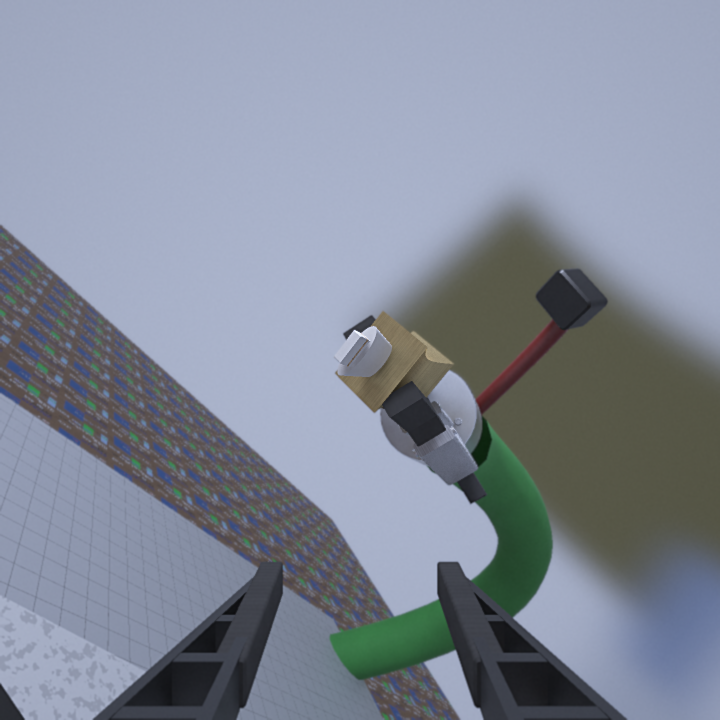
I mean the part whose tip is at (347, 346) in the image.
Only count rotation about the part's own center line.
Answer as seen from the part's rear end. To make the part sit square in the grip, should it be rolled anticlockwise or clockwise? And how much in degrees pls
16 degrees anticlockwise
